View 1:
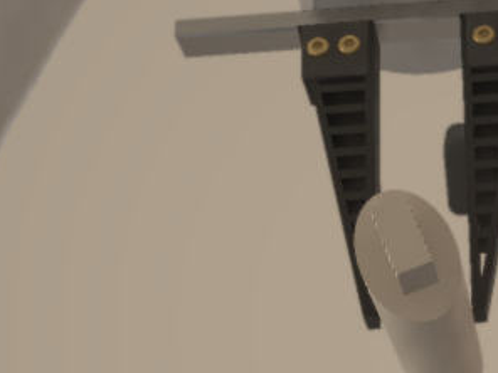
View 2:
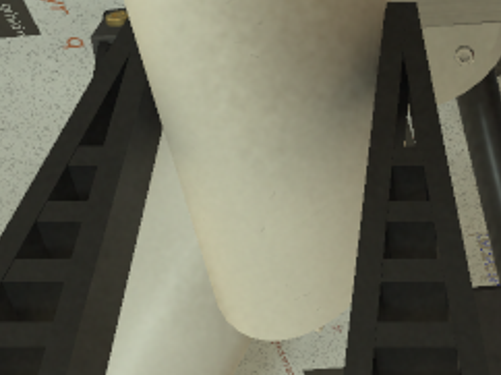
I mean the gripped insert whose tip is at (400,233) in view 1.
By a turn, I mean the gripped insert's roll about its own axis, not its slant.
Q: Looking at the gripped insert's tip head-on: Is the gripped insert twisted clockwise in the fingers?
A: No
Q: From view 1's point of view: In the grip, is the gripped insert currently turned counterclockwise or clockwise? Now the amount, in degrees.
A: Counterclockwise, 20 degrees
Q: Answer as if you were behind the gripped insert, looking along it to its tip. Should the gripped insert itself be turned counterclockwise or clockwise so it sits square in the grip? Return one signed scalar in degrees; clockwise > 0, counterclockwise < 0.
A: -20
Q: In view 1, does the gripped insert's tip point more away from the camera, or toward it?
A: Toward
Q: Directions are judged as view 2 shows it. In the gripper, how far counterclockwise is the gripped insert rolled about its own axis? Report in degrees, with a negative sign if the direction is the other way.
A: -20
